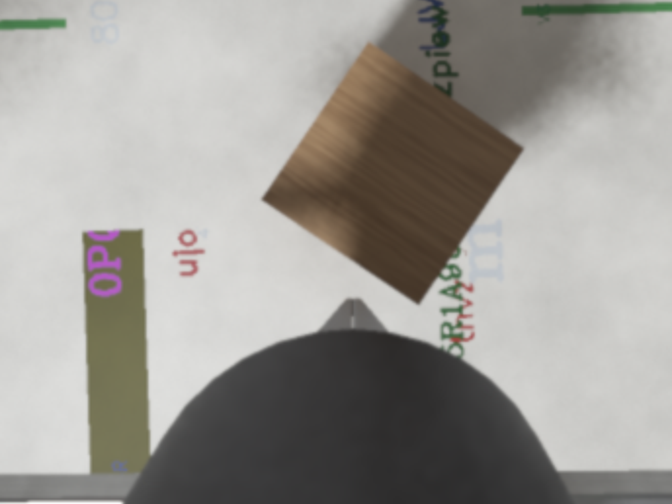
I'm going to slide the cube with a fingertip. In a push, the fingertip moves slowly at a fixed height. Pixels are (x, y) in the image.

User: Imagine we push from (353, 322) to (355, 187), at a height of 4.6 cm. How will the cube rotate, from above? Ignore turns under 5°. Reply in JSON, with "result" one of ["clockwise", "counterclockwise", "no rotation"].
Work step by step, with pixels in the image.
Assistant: In the image, it goes mostly up.
The center of mass is at (387, 163). Projected to the push's height, it's at (390, 168).
The push's line passes left of the center of mass.
Pushing up, left of the center of mass, turns it clockwise.
Answer: {"result": "clockwise"}
